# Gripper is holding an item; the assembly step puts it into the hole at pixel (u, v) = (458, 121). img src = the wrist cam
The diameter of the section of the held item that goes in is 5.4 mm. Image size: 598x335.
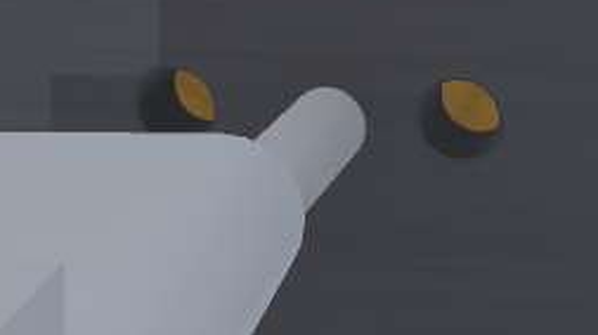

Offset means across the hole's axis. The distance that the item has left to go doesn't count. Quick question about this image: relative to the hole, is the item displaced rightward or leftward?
It's displaced leftward.

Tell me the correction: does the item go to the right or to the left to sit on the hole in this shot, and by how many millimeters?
To the right, 9 millimeters
